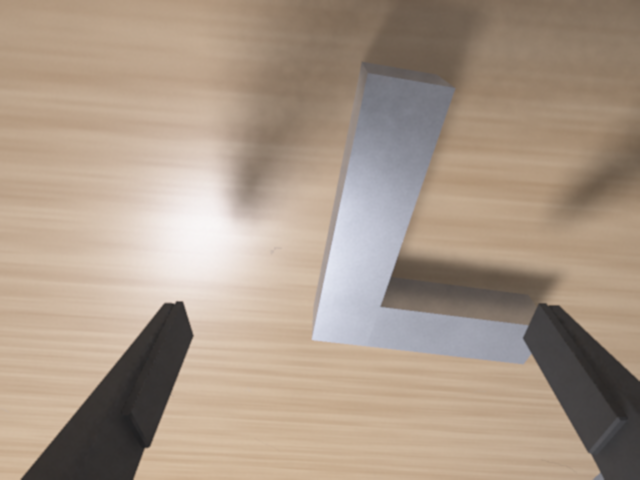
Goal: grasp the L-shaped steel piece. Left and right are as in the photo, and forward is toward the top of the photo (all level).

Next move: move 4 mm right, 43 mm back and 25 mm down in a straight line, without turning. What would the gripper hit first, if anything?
The L-shaped steel piece
